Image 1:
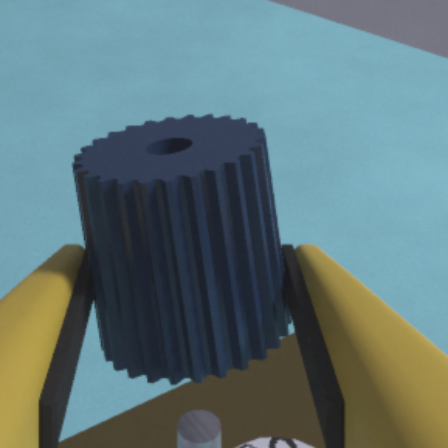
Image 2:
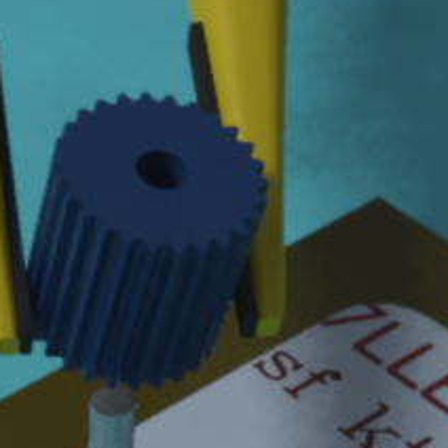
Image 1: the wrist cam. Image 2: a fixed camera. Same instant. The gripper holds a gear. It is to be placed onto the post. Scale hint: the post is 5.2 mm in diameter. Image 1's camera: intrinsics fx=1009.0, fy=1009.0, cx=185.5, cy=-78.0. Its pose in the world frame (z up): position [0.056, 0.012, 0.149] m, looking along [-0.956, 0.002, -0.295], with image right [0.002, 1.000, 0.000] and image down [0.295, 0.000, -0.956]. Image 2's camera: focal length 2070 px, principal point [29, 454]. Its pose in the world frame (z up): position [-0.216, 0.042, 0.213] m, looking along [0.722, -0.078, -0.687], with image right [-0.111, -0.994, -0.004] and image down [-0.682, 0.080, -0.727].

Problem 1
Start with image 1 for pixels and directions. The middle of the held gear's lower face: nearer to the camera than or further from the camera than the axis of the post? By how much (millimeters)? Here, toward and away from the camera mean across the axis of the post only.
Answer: further, 0.4 mm

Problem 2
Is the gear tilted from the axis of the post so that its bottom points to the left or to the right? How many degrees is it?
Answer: right, 8.2°

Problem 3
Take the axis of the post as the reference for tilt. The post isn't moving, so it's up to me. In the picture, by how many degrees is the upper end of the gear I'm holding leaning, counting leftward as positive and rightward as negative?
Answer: 8.2°

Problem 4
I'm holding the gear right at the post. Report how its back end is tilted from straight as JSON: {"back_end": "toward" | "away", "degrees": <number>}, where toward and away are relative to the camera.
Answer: {"back_end": "away", "degrees": 10.8}

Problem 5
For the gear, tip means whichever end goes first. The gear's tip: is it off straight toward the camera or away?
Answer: Toward, by 10.8°.
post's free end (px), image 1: [199, 426]
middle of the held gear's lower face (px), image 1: [196, 329]
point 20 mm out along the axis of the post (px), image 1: [199, 284]
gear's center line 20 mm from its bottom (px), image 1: [171, 164]
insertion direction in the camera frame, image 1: [0.00, 0.96, 0.29]
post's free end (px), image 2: [113, 401]
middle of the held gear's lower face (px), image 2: [120, 311]
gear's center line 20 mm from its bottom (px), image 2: [157, 185]
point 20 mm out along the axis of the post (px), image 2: [117, 263]
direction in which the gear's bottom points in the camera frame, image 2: [-0.16, 0.59, 0.79]
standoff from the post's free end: 13.6 mm
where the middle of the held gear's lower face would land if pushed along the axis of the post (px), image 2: [117, 403]
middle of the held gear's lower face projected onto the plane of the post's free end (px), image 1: [195, 423]

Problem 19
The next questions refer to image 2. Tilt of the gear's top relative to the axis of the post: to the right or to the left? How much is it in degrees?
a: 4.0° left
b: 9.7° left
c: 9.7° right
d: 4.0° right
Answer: c

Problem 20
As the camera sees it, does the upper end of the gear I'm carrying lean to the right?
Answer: Yes

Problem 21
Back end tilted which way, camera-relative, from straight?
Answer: Toward the camera.

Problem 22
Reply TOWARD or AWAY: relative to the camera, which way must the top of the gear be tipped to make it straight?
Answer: AWAY
